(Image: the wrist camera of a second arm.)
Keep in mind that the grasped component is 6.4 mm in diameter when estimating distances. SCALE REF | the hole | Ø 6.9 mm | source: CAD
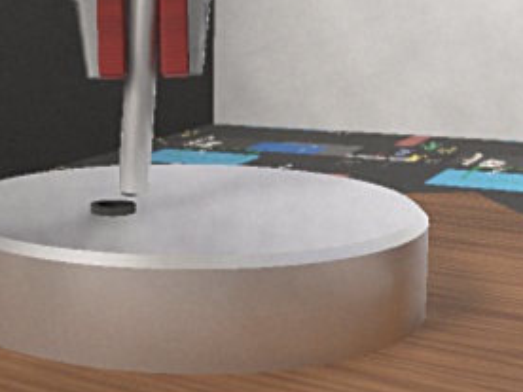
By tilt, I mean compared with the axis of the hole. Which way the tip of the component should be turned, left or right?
It should be turned to the right.
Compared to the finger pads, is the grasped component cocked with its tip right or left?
Left
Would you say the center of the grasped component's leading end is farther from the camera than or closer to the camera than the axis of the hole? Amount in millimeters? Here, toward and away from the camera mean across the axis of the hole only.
Farther, 1 mm
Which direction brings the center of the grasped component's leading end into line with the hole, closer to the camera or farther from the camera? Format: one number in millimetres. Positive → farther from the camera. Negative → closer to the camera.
-1
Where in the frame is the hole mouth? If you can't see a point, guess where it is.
(113, 203)
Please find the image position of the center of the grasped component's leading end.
(133, 195)
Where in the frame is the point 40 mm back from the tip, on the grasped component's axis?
(145, 4)
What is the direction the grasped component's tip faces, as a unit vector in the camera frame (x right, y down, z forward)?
[-0.04, 0.99, 0.15]
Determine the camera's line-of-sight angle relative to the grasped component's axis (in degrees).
80 degrees
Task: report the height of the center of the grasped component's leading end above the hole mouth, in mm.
2 mm
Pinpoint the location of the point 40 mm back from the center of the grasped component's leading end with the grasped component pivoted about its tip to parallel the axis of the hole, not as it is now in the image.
(132, 4)
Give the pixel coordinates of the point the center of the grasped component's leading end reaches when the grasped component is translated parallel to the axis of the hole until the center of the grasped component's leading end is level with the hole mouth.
(133, 202)
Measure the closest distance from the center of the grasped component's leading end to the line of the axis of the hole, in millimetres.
4 mm
